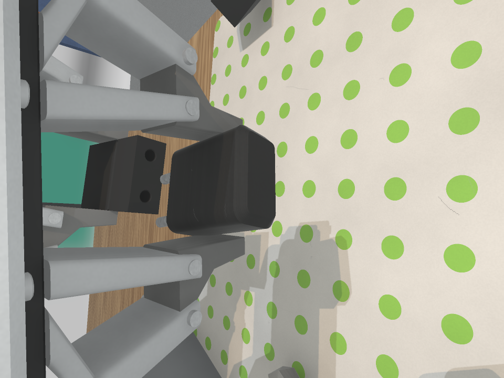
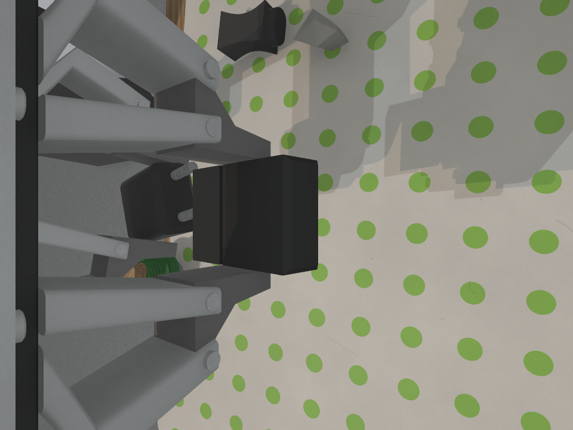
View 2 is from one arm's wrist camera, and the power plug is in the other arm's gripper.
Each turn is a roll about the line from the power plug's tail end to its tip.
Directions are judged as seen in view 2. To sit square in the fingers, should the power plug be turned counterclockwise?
no
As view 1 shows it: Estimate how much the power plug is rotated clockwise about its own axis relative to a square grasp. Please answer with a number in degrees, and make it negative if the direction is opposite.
14
